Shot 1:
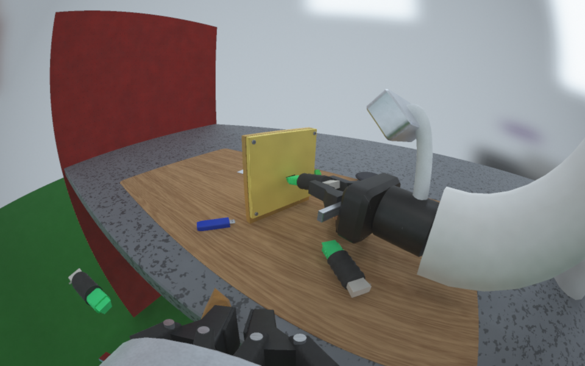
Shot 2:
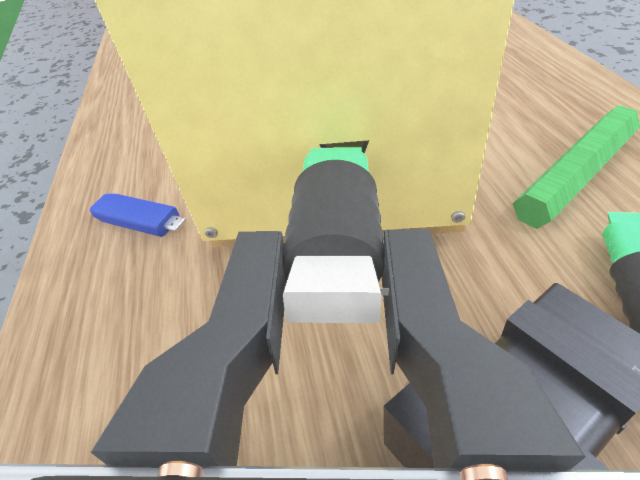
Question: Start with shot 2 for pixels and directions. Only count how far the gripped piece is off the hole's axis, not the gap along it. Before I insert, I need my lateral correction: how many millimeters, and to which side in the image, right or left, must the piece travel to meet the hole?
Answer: 3 mm, right
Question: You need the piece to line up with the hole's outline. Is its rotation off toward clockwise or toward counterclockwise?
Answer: It's off toward clockwise.
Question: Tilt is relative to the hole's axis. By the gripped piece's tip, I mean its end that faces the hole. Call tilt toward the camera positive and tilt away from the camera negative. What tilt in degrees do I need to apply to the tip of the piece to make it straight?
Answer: +12°
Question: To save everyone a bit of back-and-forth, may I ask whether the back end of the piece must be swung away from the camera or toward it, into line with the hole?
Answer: Away
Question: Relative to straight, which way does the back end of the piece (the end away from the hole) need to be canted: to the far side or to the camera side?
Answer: Far side
